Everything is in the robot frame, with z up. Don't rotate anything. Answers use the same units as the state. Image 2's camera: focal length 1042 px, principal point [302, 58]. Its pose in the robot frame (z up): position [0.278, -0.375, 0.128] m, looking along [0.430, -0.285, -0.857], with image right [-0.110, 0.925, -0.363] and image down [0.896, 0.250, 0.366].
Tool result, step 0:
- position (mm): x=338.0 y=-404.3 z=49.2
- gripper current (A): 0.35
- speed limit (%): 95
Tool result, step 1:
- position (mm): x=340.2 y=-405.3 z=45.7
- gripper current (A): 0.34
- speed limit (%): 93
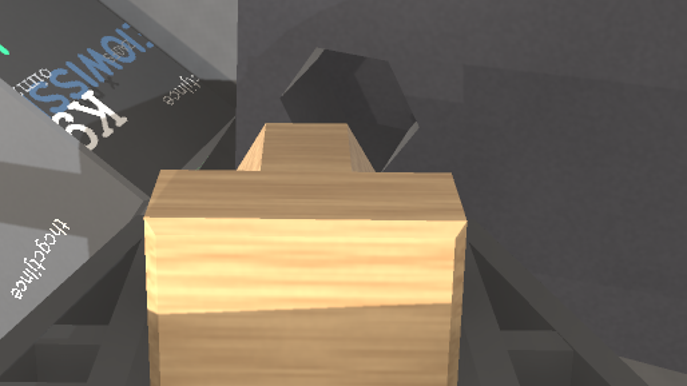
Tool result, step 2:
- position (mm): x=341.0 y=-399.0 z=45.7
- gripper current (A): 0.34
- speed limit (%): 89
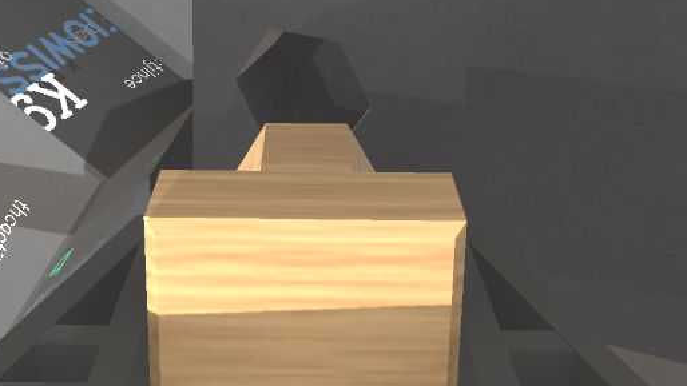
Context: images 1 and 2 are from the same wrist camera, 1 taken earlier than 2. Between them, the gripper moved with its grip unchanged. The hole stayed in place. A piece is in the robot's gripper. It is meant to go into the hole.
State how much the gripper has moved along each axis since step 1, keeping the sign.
x=0.8 y=6.3 z=0.0
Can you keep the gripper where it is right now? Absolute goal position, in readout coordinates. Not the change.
x=341.0 y=-399.0 z=45.7
